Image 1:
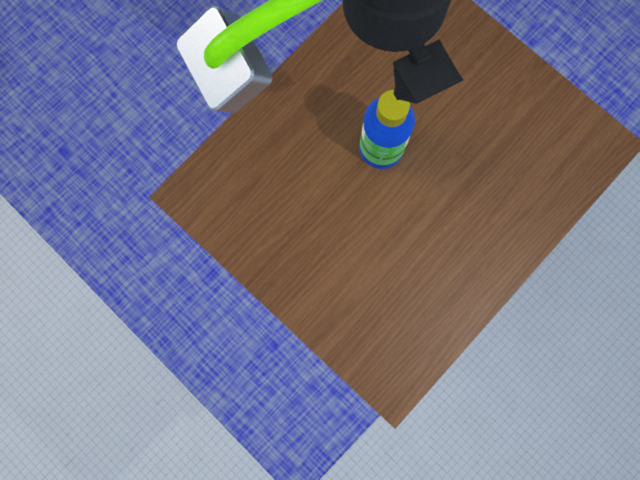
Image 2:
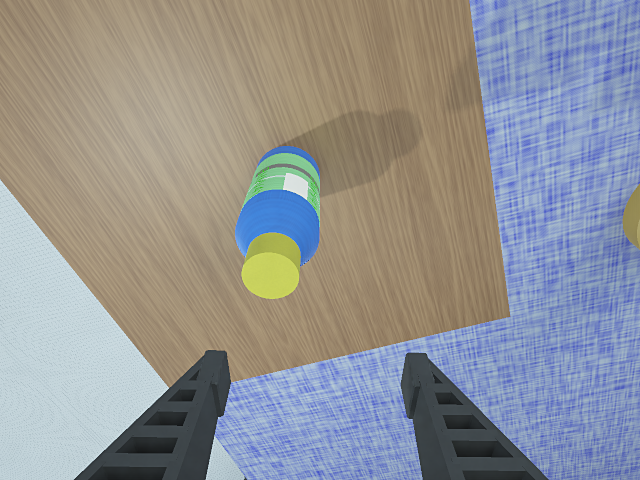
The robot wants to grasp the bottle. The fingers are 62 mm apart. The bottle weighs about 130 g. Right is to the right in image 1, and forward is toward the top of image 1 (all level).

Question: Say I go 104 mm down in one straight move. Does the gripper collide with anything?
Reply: Yes
